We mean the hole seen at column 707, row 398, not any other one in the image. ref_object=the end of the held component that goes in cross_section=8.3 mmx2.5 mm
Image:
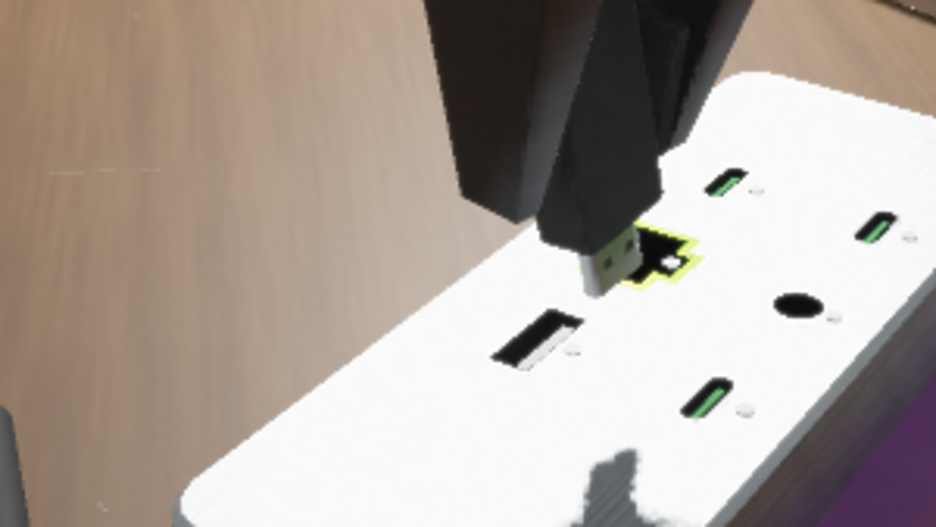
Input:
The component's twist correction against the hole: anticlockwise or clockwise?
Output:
The twist correction is anticlockwise.
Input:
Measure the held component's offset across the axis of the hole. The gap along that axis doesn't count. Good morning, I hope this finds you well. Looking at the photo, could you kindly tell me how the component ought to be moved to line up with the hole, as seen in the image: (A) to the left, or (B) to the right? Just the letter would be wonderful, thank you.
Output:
B
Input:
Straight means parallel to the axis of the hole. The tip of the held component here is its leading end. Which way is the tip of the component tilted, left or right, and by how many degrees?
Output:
Right, 10 degrees
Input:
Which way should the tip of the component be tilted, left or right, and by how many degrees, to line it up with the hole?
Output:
Left, 10 degrees
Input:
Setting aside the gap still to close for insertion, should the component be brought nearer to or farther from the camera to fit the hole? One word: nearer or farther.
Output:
nearer
